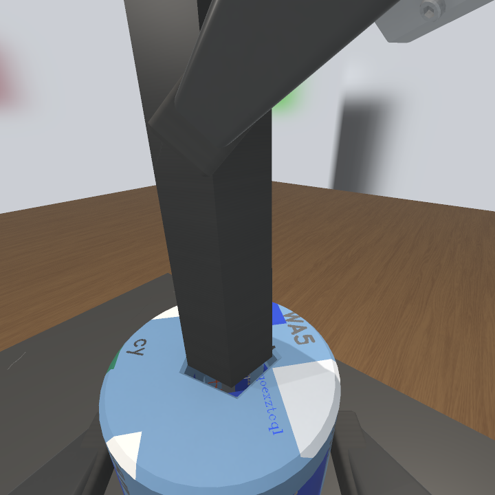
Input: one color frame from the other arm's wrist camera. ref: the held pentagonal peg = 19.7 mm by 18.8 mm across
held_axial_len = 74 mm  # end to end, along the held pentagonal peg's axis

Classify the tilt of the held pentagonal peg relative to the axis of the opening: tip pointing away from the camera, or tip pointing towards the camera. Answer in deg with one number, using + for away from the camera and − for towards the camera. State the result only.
0

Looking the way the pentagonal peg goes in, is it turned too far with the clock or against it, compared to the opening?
With it

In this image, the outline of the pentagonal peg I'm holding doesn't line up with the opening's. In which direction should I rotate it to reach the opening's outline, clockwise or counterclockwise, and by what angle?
Counterclockwise, 5°.

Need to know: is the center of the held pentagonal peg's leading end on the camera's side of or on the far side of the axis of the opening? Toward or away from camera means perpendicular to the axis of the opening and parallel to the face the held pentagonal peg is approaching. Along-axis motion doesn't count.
Camera's side

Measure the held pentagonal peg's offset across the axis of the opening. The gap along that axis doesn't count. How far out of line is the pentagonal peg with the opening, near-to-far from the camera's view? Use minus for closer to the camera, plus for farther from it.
-2 mm

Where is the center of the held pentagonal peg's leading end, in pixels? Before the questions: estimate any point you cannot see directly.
(230,353)

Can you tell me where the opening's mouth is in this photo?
(230,352)

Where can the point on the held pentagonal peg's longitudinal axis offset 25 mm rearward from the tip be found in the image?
(222,262)

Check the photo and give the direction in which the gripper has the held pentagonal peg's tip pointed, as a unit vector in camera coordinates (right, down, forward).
[0.04, 0.92, 0.40]

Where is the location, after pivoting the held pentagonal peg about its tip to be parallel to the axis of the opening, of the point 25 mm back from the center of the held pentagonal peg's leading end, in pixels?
(226,262)

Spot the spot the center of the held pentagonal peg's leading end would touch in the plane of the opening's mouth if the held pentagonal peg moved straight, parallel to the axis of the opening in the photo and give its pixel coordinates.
(230,359)
